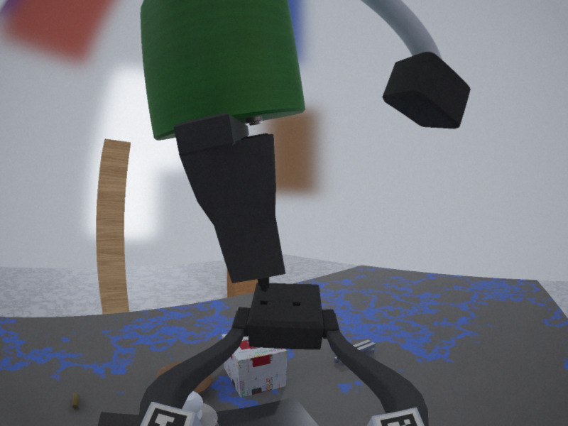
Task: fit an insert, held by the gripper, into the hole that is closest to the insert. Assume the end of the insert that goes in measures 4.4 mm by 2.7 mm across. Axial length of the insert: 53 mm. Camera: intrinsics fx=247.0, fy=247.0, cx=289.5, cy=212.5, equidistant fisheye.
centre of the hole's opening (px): (263, 302)
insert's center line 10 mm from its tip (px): (263, 279)
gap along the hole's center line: 7 mm
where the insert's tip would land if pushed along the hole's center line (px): (265, 300)
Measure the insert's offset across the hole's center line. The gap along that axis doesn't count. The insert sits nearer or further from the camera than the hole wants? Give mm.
Further, 2 mm.
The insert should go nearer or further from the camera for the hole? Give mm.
Nearer, 2 mm.
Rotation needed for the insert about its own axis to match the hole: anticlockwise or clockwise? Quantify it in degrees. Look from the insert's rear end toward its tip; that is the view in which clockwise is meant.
Can't tell exactly from this view: probably between 19.0° clockwise and 26.0° anticlockwise. A closer look or another angle would help.
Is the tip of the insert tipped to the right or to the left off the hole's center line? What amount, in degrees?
1.9° right
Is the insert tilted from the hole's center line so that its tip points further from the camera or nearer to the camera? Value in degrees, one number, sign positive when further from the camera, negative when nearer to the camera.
18.7
